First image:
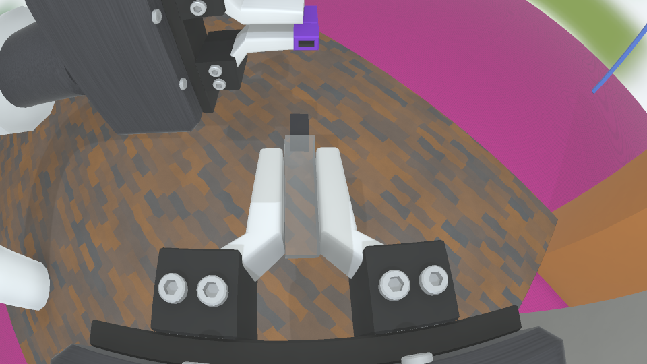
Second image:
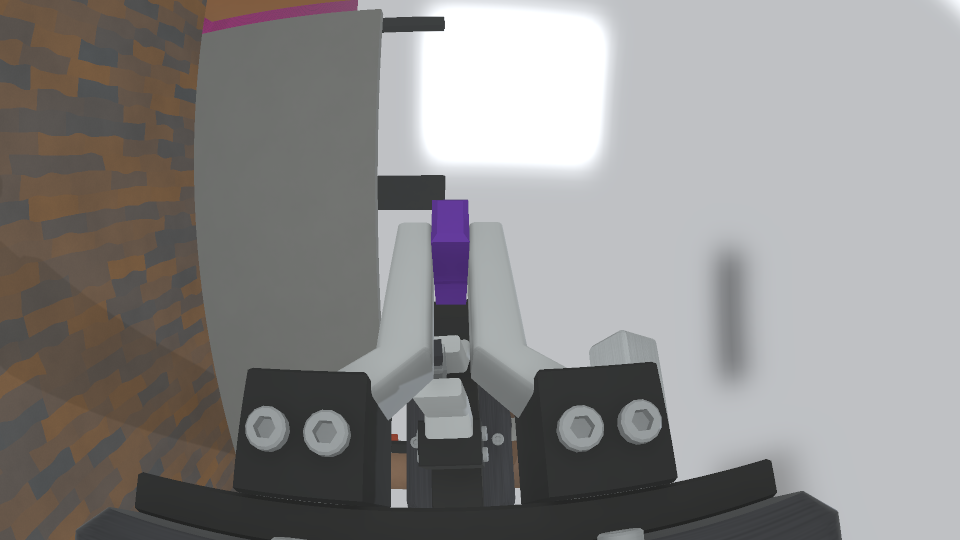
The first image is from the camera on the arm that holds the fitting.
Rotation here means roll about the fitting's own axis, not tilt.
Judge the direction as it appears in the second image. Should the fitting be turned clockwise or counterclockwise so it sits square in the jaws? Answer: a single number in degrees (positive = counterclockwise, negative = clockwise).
-5
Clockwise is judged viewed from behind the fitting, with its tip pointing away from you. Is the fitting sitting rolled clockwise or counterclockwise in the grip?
Clockwise
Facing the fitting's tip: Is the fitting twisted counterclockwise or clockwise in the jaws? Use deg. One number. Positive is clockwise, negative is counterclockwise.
-5
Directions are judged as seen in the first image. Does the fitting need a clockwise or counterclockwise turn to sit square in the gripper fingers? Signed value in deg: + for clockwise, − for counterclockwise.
-5
